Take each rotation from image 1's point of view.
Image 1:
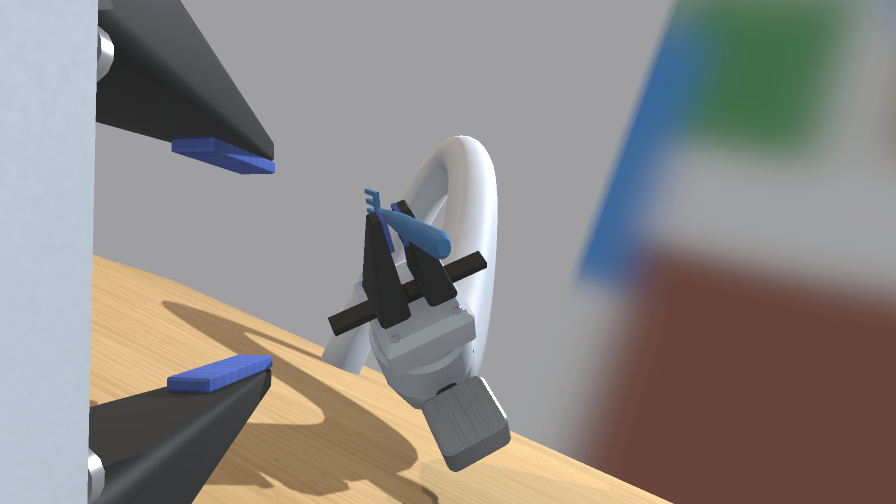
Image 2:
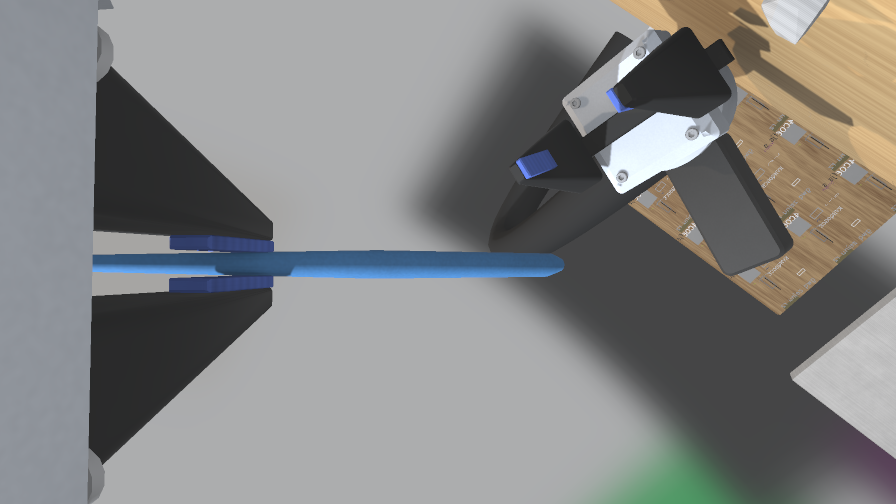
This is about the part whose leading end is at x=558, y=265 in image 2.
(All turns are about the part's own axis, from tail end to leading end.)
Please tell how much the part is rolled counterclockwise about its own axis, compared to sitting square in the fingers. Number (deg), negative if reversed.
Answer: -15
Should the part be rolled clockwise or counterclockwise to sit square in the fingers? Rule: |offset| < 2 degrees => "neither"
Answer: counterclockwise
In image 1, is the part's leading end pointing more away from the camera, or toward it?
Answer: toward
